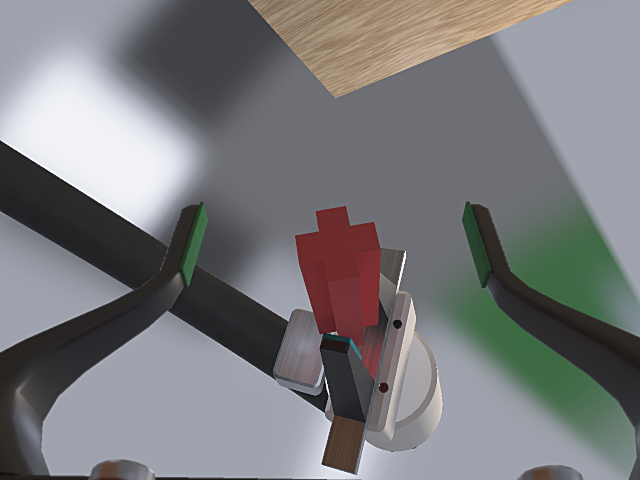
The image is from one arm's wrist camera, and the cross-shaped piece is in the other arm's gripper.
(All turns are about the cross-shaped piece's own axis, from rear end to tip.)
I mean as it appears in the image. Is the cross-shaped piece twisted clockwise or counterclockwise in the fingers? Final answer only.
counterclockwise

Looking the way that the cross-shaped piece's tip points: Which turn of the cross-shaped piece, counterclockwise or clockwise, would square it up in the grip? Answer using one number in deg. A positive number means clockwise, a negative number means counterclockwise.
-24
